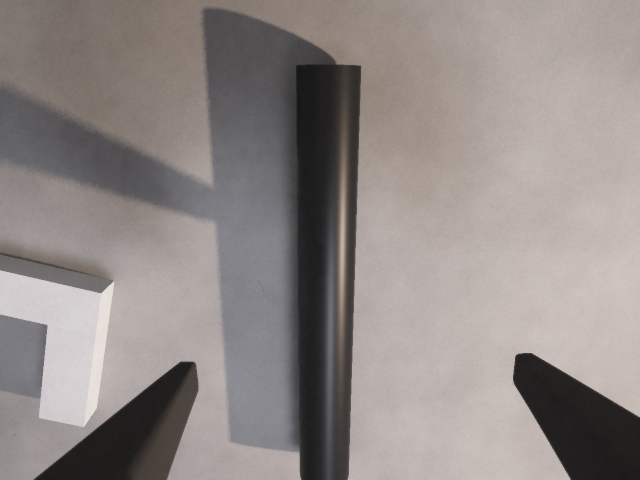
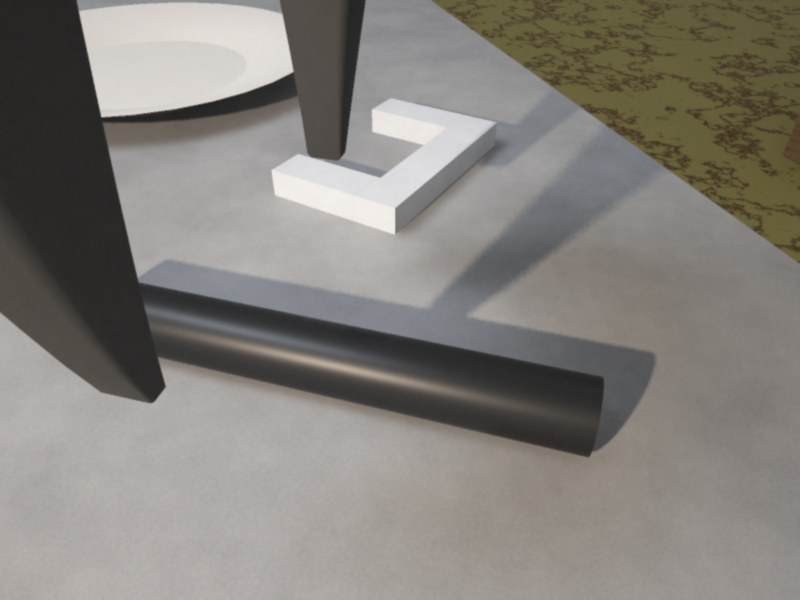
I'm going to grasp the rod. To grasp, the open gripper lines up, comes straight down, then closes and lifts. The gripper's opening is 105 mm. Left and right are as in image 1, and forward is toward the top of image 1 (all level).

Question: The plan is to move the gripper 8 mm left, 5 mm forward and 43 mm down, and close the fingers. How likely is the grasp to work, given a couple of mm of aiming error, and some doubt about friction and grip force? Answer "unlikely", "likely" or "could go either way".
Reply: could go either way
